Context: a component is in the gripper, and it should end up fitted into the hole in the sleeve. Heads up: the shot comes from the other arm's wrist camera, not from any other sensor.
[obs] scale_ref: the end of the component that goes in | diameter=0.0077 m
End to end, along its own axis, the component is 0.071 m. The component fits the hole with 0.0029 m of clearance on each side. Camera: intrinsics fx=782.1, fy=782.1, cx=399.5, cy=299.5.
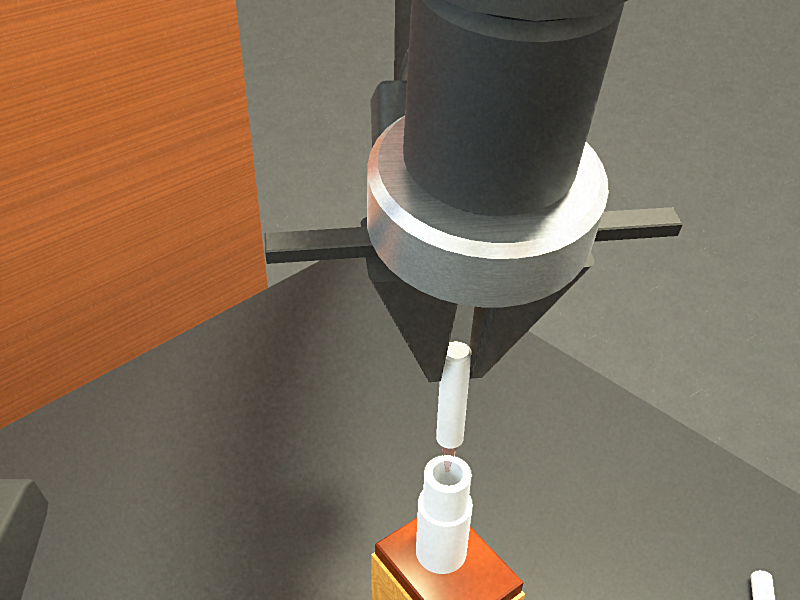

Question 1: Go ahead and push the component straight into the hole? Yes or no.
Yes. It's lined up and straight, so slide it straight in.

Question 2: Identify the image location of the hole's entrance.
(447, 473)

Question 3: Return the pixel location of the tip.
(447, 470)

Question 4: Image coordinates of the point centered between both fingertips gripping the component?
(453, 374)

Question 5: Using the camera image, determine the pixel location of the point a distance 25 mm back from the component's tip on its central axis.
(450, 432)

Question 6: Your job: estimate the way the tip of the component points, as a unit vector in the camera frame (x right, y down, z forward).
[-0.01, 0.78, 0.63]

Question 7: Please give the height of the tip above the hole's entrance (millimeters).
1.0

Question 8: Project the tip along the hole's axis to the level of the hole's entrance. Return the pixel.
(447, 472)

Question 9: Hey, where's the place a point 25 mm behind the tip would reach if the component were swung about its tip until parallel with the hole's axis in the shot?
(450, 432)
